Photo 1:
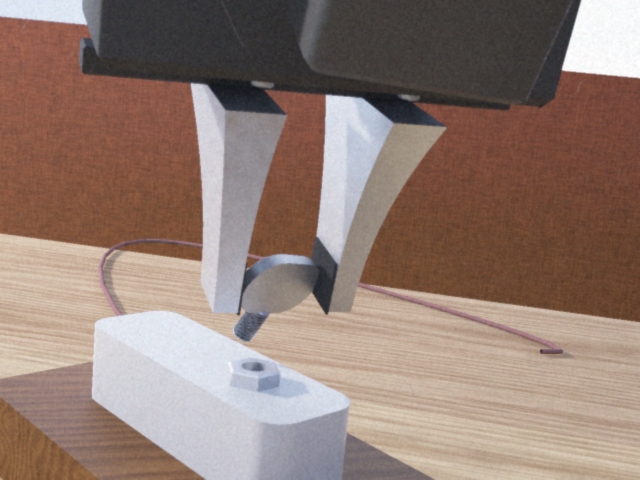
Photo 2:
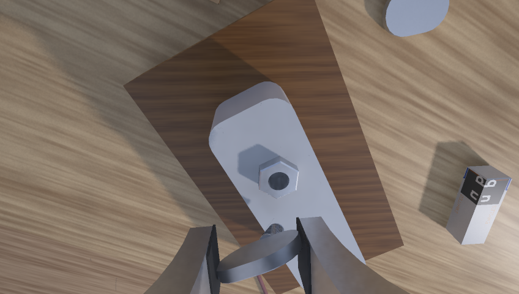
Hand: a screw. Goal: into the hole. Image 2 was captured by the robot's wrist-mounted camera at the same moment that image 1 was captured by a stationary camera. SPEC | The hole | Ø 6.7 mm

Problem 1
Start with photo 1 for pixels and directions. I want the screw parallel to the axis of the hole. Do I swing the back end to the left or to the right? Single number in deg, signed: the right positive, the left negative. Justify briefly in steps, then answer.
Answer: Tip at (241, 334)
20 mm back along its center line: (280, 280)
If it were straight, that would be at (247, 262)
The difference has a component of 34.2 px to the right
At about 3.81 px/mm, that's 34.2 / 3.81 = 9.0 mm
Its back end leans asin(9.0 / 20) = 27° that way, so its tip points to the left
=> -27

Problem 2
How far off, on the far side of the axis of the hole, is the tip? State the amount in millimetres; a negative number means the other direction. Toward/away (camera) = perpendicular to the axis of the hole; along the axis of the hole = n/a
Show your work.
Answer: Photo 1: tip at (241, 334), hole at (254, 366)
Photo 2: tip at (276, 231), hole at (278, 181)
Let g be the gap along the axis, d the offset away from photo 1's camera, and s the offset to the right in photo 1
s ≈ -3.9 mm
In photo 1 it looks 8.2 mm out along the axis: 0.94 g + 0.35 d = 8.2
In photo 2 it looks 16.2 mm out along the axis: 0.55 g + 0.75 d - 0.36 s = 16.2
Solving: g = 1.9 mm, d = 18.3 mm
=> 18.3

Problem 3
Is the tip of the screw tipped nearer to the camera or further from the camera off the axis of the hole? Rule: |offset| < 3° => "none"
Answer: further

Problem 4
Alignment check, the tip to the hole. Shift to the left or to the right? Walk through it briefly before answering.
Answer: Tip at (241, 334), hole at (254, 366)
Gap along the axis ≈ 2.0 mm
Pushed straight in, it lands at (241, 341)
Its miss has a component of 15.1 px to the left
Scale that way ≈ 3.86 px/mm
Offset = 15.1 / 3.86 = 3.9 mm
=> right
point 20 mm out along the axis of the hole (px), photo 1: (260, 289)
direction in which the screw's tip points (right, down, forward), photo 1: [-0.54, 0.75, 0.39]
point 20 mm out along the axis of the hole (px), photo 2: (288, 224)
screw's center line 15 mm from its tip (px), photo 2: (263, 249)
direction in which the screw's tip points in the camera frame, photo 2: [0.32, -0.07, 0.94]
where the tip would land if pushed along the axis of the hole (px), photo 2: (276, 227)

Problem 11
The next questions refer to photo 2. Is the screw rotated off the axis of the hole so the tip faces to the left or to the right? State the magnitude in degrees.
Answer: right, 18°

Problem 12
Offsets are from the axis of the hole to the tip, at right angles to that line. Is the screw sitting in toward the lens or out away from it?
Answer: out

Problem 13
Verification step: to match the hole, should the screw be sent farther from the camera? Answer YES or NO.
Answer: NO
